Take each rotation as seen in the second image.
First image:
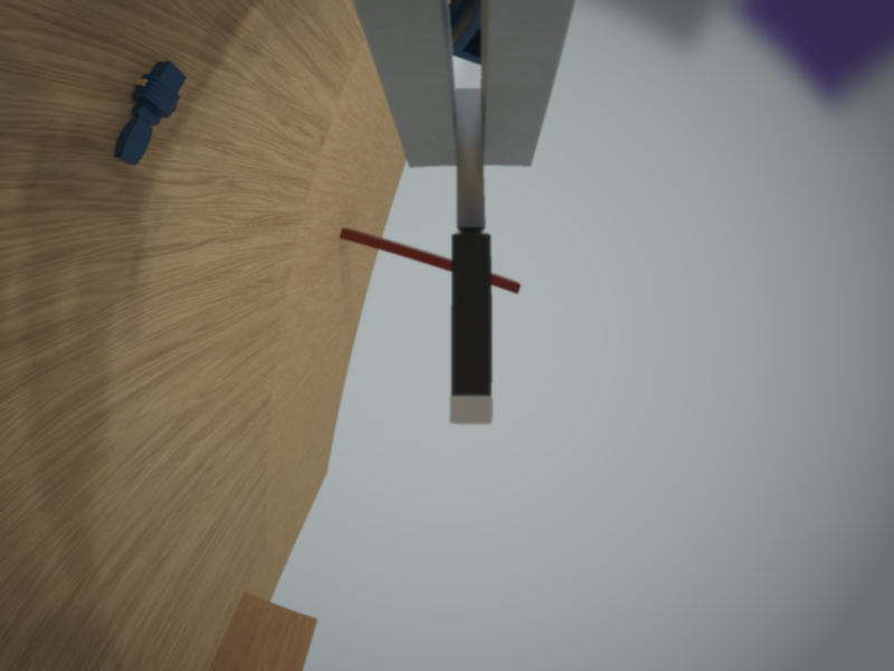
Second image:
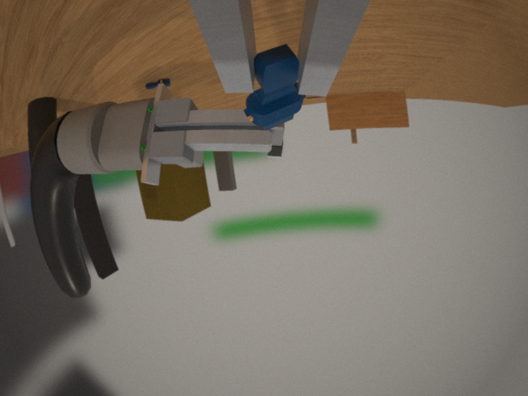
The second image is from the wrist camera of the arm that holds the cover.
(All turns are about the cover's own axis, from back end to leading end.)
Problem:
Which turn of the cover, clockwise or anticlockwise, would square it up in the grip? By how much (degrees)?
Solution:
28.6° clockwise

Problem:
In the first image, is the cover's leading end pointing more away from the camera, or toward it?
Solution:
Toward

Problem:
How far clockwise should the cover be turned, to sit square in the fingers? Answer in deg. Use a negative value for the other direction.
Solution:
28.6
